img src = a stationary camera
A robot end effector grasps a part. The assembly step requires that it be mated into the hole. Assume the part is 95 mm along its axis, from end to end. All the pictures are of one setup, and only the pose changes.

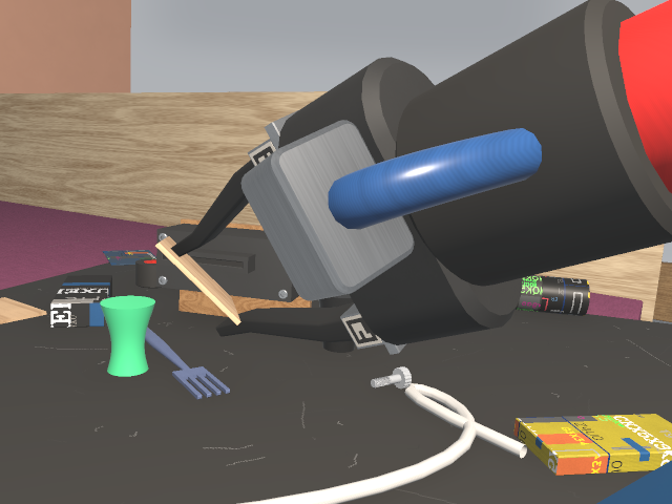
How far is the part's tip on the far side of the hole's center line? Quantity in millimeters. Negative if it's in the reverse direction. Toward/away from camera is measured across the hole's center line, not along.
-0.2

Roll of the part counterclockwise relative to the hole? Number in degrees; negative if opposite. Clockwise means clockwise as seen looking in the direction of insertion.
-43
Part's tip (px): (199, 268)

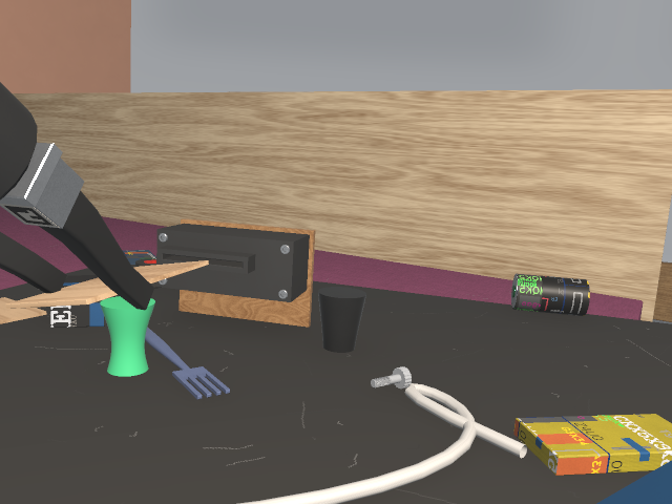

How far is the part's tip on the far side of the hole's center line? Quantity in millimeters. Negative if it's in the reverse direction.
6.3

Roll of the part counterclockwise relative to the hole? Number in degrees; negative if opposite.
12
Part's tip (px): (171, 265)

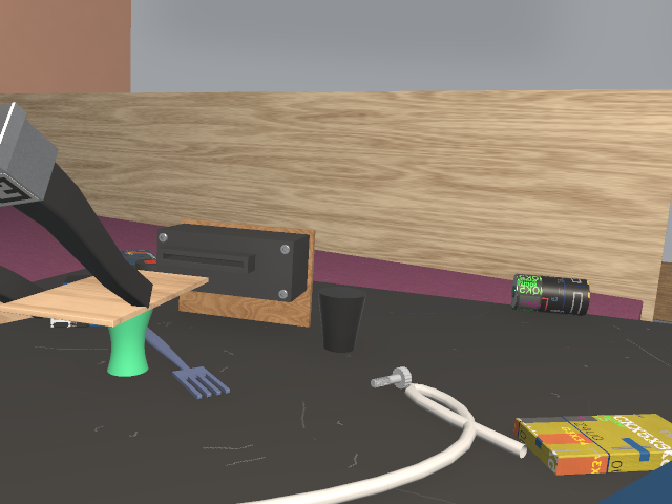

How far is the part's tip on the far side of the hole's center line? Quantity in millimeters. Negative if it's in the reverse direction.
-0.1

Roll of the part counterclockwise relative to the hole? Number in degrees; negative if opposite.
0
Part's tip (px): (163, 274)

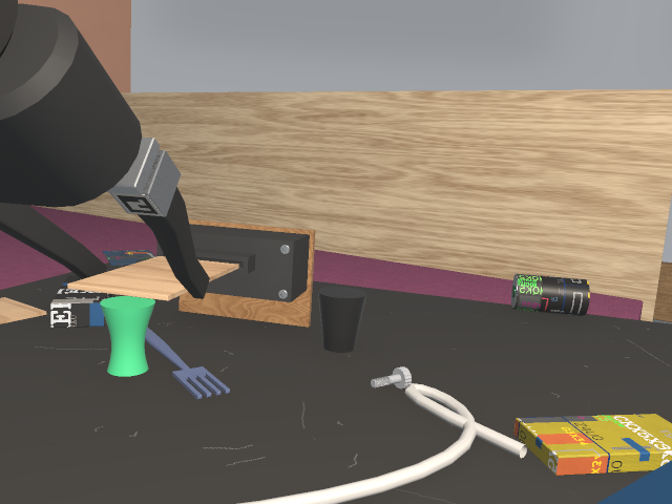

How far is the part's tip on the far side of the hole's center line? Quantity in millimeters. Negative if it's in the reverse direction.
0.0

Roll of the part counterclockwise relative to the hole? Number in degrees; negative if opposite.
0
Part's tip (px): (198, 261)

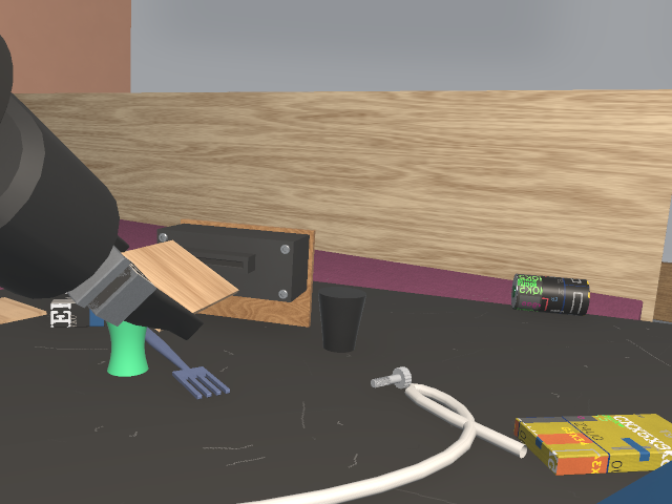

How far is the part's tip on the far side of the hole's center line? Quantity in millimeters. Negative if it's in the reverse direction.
-1.5

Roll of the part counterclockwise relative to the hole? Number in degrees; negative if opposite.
-30
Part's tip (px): (204, 266)

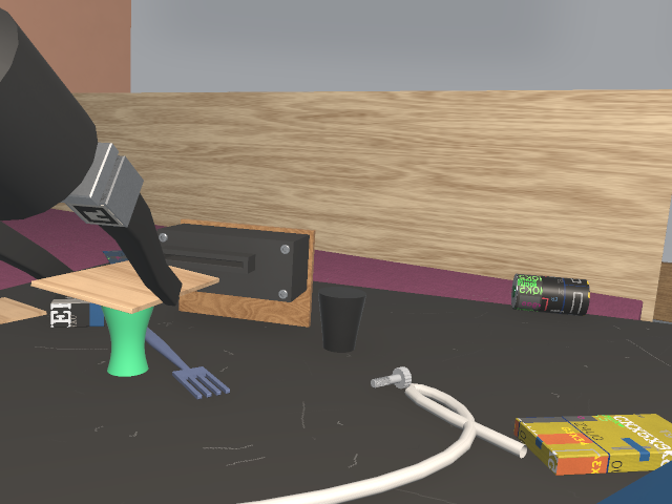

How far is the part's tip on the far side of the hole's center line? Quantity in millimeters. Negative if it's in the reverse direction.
5.9

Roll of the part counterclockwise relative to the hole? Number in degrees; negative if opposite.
-7
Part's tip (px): (178, 269)
